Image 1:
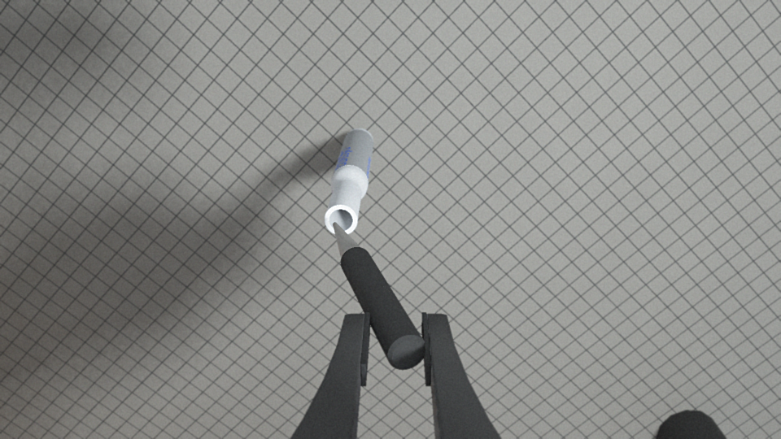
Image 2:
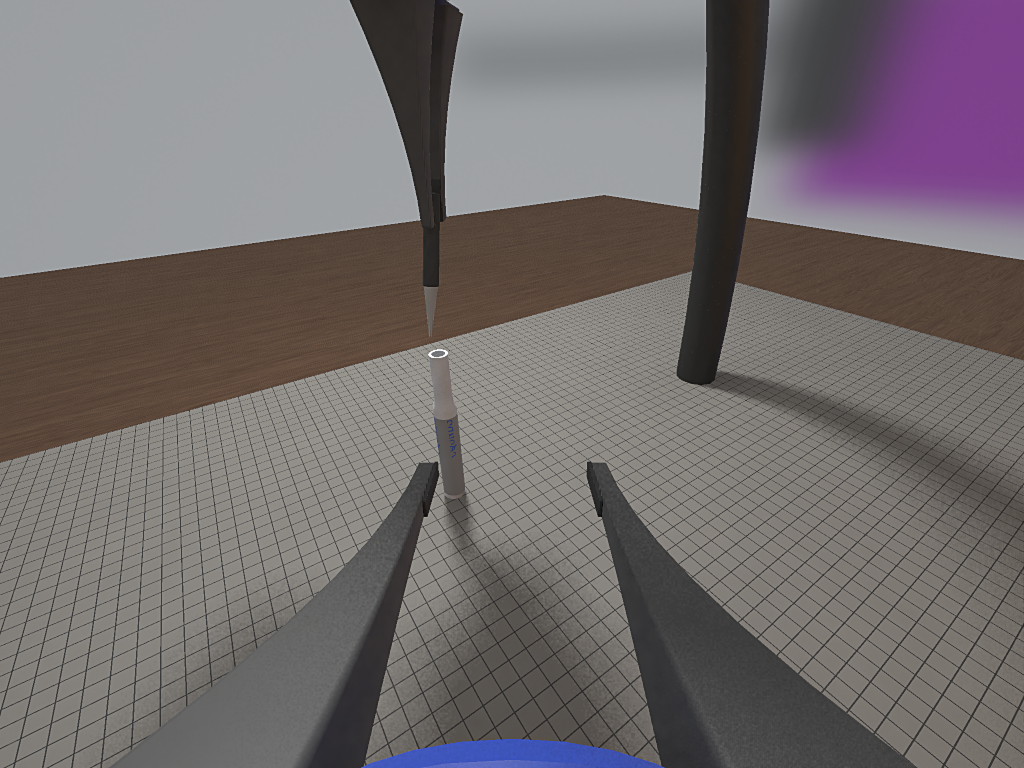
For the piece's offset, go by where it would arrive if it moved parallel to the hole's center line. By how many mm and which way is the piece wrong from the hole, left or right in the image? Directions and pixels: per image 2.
3.9 mm left

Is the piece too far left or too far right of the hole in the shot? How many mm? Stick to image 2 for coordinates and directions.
Left, 3.9 mm

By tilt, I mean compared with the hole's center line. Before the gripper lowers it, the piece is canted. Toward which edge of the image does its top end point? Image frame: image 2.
Right

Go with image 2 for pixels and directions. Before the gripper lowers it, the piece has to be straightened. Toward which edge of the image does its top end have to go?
Left

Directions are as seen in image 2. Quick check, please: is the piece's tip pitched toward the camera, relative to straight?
Yes

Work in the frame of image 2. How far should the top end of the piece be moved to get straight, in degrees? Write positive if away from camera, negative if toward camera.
-16°

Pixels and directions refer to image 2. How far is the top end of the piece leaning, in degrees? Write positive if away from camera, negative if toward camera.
+16°
